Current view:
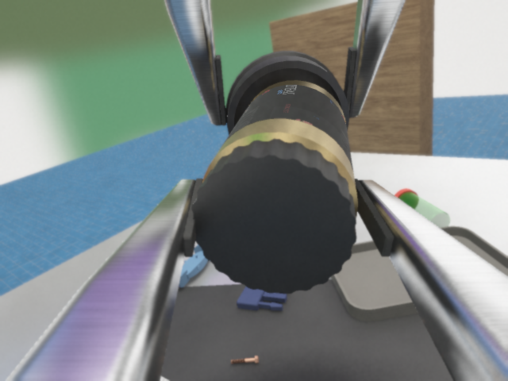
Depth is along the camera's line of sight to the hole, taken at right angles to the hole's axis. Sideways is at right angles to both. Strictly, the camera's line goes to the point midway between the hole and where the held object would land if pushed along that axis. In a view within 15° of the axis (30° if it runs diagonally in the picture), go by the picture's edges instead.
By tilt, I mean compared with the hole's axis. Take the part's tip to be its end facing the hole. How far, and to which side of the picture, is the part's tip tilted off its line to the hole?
11° to the right
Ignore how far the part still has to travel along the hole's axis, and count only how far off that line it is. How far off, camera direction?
1.1 mm too far from the camera.
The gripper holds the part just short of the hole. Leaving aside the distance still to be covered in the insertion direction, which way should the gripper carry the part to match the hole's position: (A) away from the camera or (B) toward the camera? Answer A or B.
B
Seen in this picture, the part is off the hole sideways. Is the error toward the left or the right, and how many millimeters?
Toward the right, 1.2 mm
